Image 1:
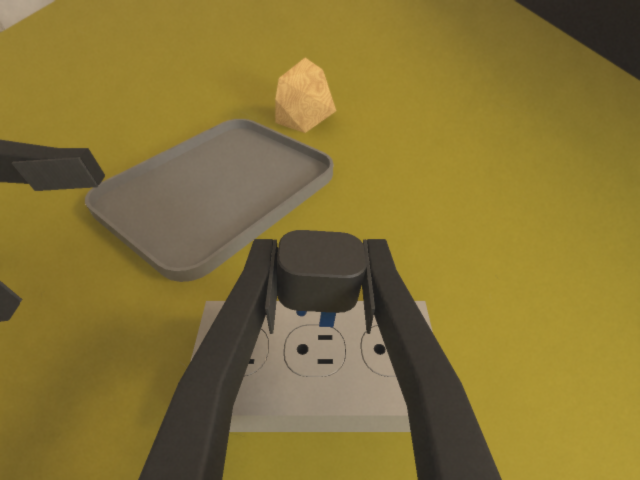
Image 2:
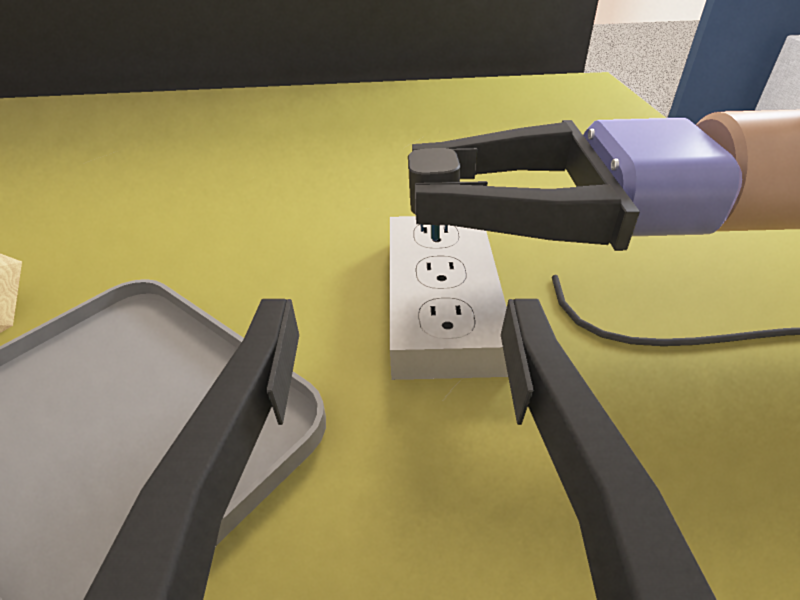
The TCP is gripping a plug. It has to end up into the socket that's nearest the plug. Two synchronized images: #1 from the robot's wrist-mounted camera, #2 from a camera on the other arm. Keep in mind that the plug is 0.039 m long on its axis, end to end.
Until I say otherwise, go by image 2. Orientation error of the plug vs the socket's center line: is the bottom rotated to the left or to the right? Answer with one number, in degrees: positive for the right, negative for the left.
+2

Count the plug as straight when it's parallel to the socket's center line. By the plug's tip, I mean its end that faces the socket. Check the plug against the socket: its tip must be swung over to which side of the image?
Left

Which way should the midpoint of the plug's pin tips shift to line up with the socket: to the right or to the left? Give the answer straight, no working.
right

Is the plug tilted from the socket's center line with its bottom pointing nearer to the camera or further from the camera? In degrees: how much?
5 deg nearer

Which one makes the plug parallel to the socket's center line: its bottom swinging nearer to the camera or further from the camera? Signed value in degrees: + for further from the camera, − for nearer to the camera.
+5
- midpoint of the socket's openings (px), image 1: (314, 349)
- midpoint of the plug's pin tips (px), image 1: (314, 313)
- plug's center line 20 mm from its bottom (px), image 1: (318, 284)
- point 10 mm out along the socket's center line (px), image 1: (314, 338)
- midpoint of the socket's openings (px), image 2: (440, 271)
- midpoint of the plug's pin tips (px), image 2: (434, 233)
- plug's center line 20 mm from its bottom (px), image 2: (433, 197)
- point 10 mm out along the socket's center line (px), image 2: (441, 256)
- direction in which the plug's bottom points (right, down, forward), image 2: [0.06, 0.81, 0.58]
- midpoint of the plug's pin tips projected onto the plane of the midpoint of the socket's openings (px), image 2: (433, 271)
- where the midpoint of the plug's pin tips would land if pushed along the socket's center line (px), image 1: (315, 341)
